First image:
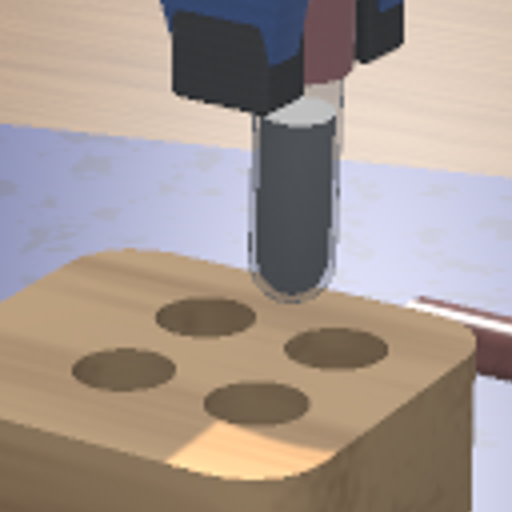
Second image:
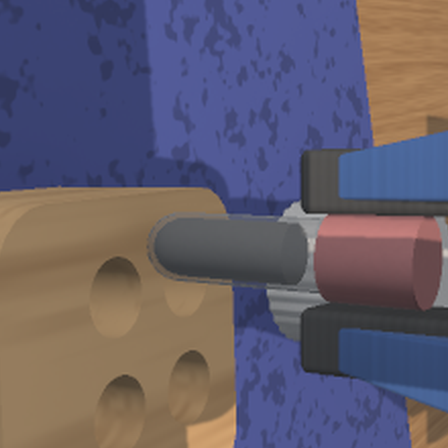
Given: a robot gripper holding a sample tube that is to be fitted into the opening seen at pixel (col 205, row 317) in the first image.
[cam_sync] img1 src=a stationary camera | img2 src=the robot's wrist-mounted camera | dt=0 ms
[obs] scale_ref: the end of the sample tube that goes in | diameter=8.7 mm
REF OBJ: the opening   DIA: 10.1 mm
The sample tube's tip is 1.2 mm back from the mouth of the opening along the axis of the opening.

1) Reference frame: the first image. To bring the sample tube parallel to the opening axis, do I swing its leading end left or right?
Right
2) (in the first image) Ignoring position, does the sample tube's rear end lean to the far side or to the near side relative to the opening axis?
Near side
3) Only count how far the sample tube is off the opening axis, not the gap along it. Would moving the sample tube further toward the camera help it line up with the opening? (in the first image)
Yes
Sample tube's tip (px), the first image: (290,298)
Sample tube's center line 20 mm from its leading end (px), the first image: (297,112)
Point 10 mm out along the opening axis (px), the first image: (205,223)
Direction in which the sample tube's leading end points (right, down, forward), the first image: [0.02, 0.89, 0.45]
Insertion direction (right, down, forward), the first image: [0.04, 0.91, 0.41]
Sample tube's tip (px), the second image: (153,244)
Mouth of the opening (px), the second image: (116,297)
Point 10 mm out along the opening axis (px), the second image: (182,303)
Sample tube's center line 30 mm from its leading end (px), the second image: (374,259)
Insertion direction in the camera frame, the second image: [-0.84, 0.00, 0.55]
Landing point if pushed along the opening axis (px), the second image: (145,244)
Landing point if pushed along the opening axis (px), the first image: (290,309)
